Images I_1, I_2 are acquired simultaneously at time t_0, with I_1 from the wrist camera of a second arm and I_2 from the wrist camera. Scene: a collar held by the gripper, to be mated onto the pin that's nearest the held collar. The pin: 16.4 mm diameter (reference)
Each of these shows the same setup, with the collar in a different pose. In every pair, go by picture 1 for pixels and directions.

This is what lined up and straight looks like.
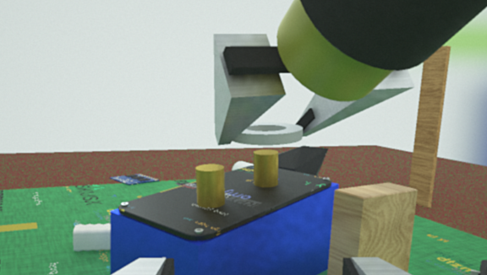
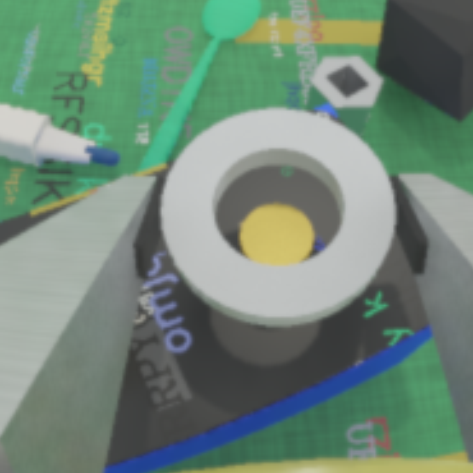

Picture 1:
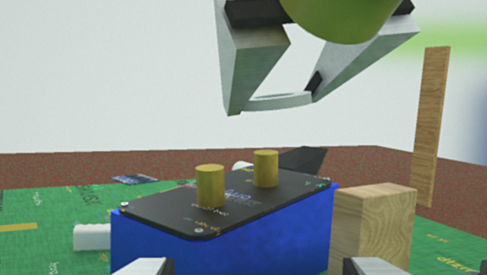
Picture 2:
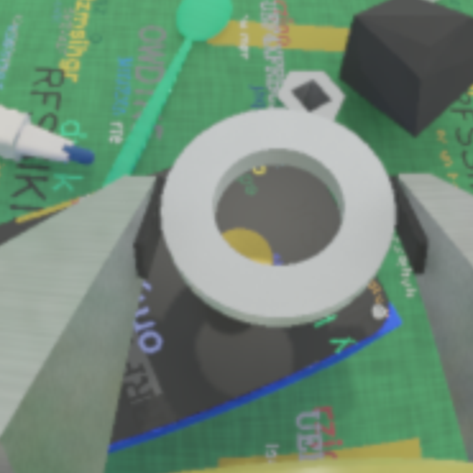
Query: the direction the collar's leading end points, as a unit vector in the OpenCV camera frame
[0.11, 0.97, 0.21]
